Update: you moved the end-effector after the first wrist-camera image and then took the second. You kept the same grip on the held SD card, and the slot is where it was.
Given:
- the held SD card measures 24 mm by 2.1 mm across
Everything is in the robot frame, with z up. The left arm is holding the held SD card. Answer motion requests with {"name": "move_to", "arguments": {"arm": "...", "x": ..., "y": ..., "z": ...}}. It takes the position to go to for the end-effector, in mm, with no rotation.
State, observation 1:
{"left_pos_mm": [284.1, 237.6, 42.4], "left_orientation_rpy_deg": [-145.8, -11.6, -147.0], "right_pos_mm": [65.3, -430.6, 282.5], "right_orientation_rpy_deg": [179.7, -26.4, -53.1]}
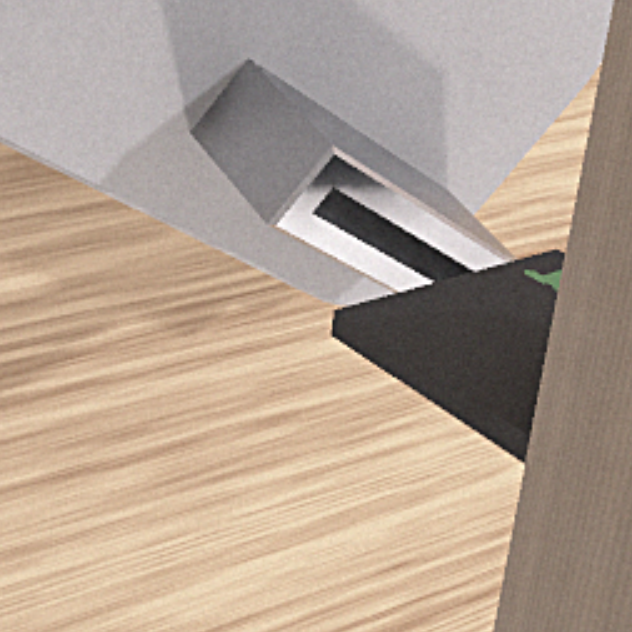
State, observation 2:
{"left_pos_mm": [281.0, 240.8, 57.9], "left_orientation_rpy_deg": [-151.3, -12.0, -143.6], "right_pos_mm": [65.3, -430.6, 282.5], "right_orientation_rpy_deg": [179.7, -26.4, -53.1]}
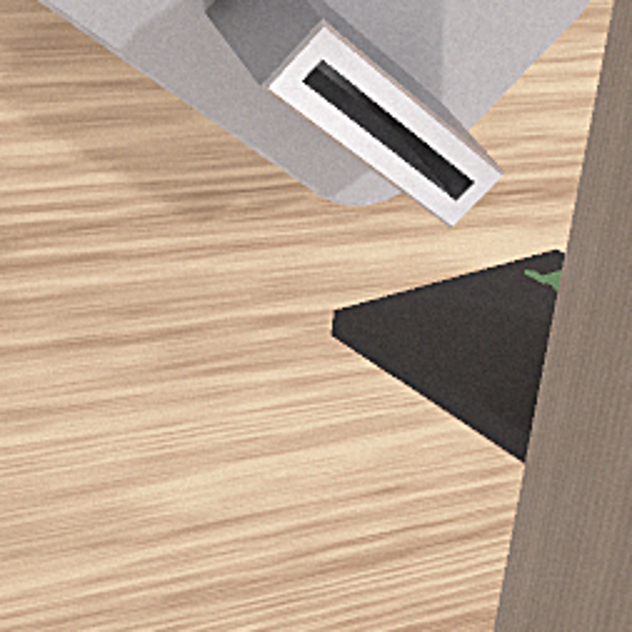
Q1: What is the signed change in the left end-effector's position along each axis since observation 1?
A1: [-3.1, 3.2, 15.5]
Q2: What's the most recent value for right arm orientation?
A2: [179.7, -26.4, -53.1]
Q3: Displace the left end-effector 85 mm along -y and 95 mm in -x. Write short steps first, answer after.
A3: Now at [281.0, 240.8, 57.9]
Move by [-95.0, -85.0, 0.0]
x: 281.0 - 95.0 = 186.0
y: 240.8 - 85.0 = 155.8
z: 57.9 + 0.0 = 57.9
Answer: {"name": "move_to", "arguments": {"arm": "left", "x": 186.0, "y": 155.8, "z": 57.9}}
